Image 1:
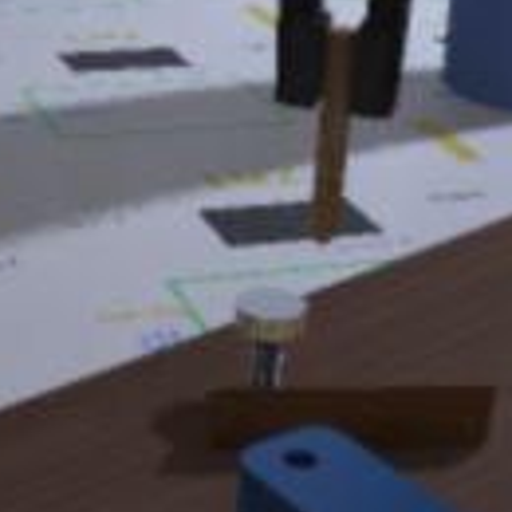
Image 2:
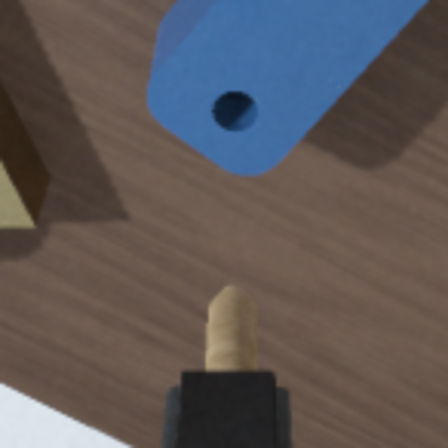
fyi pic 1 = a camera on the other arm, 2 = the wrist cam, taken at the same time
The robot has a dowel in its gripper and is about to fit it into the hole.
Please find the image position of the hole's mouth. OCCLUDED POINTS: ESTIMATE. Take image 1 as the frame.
(300, 459)
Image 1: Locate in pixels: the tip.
(322, 241)
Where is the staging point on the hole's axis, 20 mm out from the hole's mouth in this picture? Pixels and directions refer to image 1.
(309, 378)
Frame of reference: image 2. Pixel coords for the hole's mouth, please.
(235, 111)
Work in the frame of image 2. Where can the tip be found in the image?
(233, 294)
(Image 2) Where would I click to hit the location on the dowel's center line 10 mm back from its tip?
(232, 345)
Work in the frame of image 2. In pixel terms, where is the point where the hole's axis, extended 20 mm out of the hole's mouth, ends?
(234, 170)
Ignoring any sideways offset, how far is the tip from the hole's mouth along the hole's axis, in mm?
51.3 mm
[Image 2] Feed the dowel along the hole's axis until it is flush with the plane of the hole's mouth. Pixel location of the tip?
(235, 111)
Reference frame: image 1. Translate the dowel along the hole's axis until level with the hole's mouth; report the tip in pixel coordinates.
(300, 459)
